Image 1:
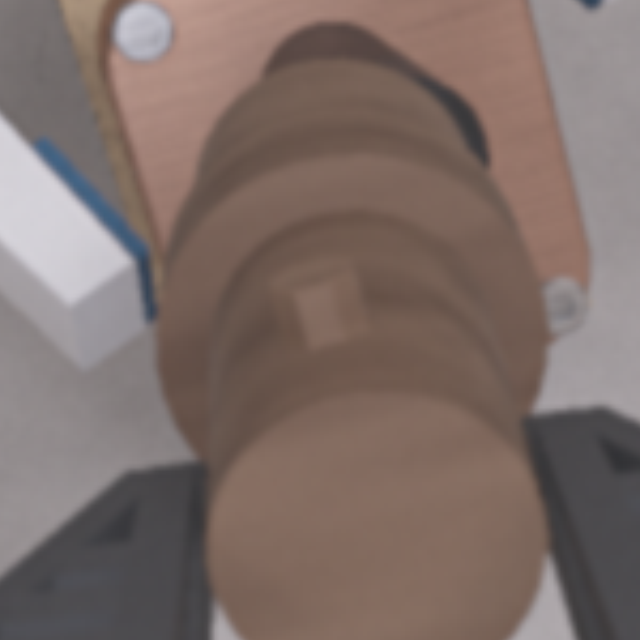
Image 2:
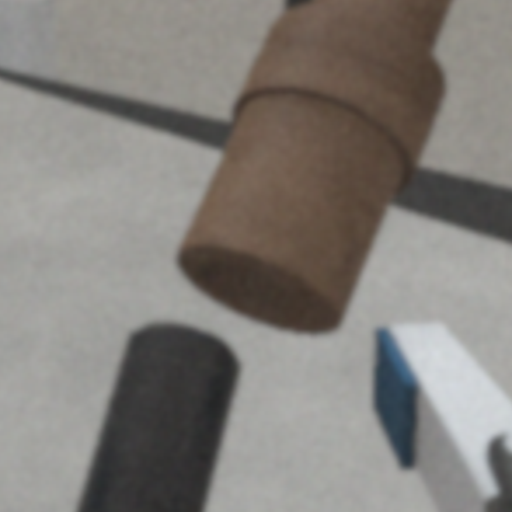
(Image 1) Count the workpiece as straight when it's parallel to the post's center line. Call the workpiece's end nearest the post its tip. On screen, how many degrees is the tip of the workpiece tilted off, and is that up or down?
4°, up
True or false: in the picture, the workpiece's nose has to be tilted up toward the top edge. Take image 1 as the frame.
False
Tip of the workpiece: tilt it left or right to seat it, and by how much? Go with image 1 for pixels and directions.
Left by 7°
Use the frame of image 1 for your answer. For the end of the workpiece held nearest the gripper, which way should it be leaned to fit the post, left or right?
right
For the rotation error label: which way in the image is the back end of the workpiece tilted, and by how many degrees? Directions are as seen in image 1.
Left, 7°
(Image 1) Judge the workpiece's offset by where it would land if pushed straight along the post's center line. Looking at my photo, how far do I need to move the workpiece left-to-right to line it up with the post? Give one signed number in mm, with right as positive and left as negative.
+8 mm
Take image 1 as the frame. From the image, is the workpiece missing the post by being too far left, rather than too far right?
Yes
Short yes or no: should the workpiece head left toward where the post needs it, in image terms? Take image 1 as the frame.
No
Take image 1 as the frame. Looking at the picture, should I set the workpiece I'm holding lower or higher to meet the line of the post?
higher
